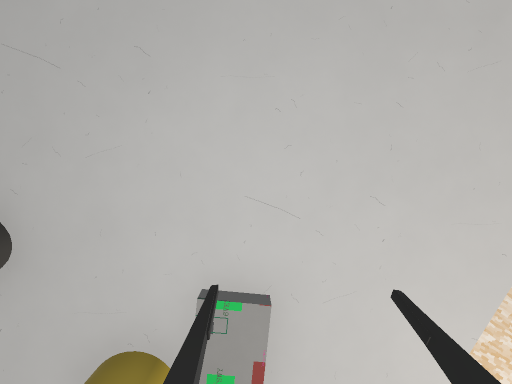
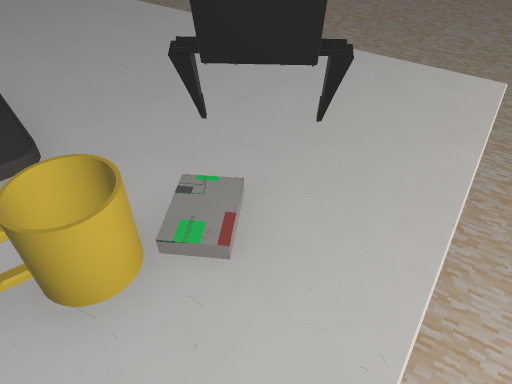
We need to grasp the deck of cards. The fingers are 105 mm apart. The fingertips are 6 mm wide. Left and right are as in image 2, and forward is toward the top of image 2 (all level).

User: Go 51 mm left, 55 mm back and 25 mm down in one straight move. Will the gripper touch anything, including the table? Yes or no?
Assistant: No
